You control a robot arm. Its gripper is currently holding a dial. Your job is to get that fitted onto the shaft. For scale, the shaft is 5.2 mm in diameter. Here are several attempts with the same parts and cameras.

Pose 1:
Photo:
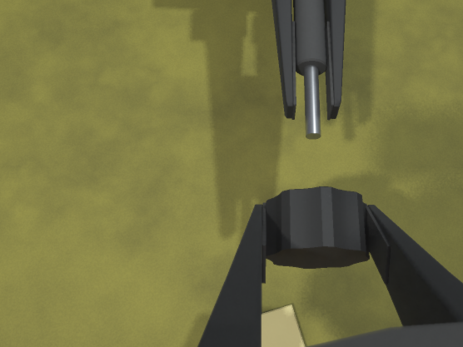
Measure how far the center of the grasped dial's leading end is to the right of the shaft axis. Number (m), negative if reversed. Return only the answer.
0.0000
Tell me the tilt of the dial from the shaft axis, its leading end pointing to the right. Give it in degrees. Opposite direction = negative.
0
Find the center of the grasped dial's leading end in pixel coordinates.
(315, 203)

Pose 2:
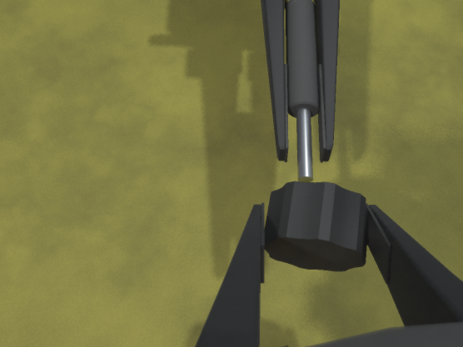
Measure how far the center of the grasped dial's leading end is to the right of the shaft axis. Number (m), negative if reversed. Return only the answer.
0.0043
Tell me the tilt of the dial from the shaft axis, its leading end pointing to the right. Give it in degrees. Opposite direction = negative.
9
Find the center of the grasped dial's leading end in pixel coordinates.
(319, 202)

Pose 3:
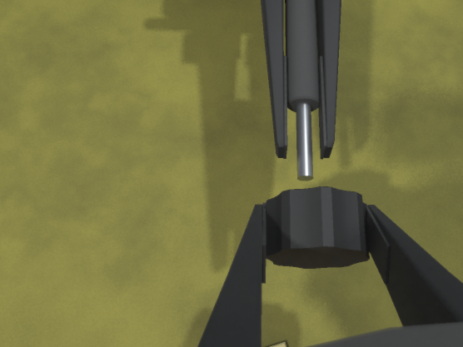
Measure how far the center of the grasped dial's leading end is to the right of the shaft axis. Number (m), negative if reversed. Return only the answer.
0.0030
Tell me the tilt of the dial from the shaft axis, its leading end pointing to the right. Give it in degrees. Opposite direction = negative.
0
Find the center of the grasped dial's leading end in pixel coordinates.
(315, 203)

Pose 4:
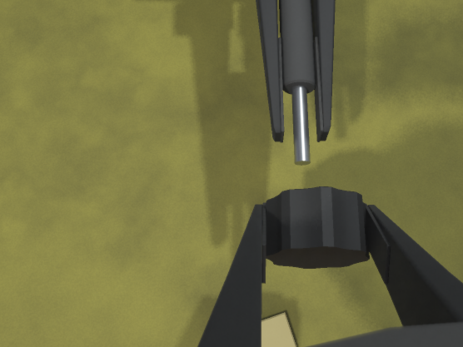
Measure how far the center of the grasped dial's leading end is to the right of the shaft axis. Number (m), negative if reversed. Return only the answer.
0.0036
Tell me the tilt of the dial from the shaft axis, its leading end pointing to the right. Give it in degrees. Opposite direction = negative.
1
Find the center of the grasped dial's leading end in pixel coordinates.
(315, 203)

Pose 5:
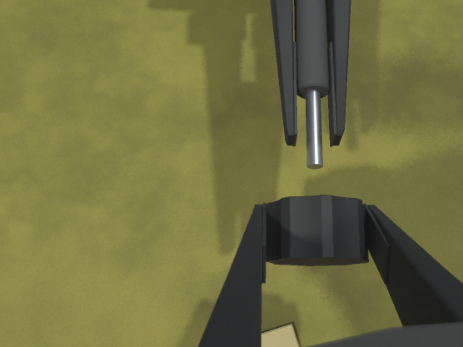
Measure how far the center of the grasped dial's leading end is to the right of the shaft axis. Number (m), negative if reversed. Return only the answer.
-0.0002
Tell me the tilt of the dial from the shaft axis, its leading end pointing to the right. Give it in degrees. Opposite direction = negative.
0
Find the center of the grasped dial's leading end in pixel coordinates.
(315, 205)

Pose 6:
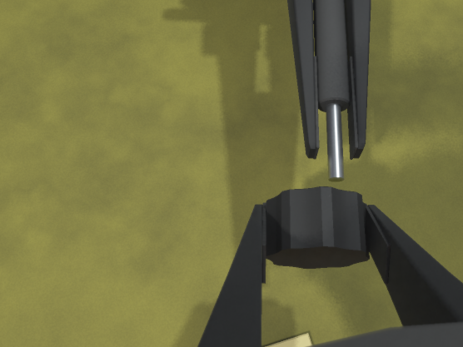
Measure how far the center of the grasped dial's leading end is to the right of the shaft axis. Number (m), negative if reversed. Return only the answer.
-0.0069
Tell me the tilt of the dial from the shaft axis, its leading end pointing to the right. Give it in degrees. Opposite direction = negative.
0
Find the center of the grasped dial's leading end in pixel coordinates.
(315, 203)
